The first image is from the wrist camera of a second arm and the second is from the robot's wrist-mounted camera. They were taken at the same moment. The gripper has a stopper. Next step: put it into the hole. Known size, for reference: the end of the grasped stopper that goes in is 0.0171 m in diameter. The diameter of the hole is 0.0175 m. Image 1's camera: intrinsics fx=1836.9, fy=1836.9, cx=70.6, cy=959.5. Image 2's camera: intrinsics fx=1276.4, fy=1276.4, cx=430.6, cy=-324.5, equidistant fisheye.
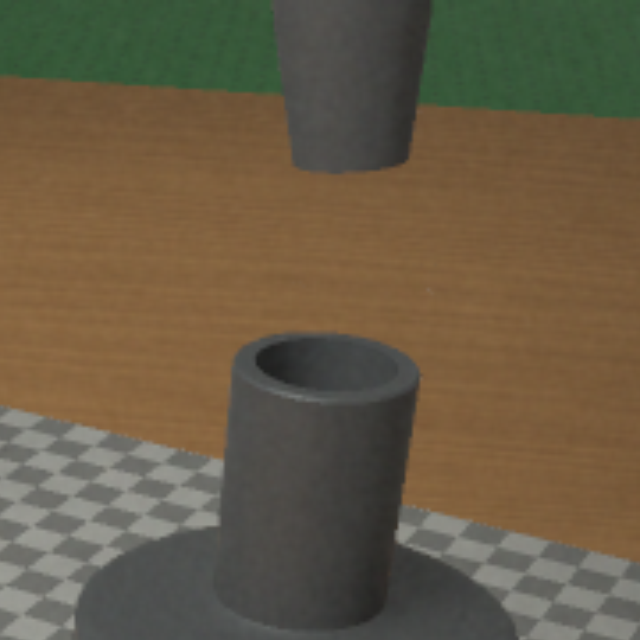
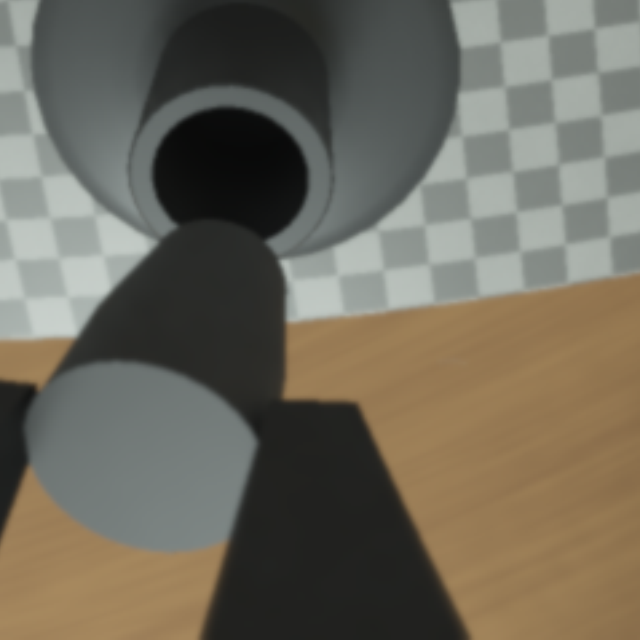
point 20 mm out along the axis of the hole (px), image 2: (219, 263)
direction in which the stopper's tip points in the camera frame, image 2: [0.04, -0.03, 1.00]
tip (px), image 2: (217, 281)
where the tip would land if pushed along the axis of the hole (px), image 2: (230, 178)
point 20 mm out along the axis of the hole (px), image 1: (347, 192)
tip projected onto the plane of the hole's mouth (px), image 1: (326, 364)
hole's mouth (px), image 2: (230, 178)
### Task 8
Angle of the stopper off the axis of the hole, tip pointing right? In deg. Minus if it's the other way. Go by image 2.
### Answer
+8
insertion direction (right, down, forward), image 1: [-0.03, 0.78, 0.62]
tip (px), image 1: (350, 160)
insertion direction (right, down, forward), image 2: [-0.10, -0.04, 0.99]
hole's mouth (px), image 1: (326, 364)
